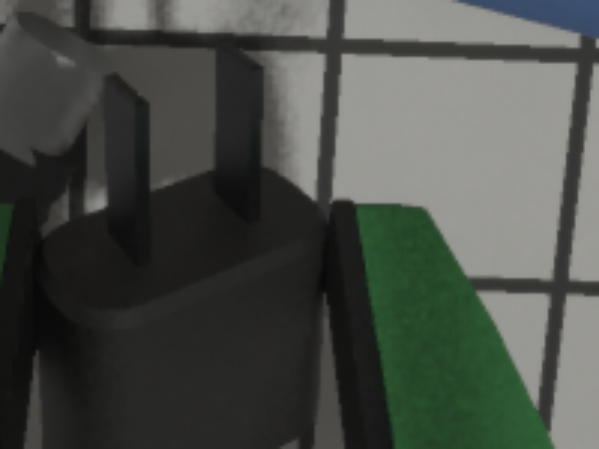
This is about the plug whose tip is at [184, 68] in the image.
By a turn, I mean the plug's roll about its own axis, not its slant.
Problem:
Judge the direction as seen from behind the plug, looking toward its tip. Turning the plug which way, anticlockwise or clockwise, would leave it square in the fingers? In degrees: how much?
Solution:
Anticlockwise, 31°
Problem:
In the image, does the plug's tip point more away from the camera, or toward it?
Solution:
Toward
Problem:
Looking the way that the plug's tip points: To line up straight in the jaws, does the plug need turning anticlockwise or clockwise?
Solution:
Anticlockwise
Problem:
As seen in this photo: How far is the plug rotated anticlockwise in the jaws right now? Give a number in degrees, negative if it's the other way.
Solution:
+31
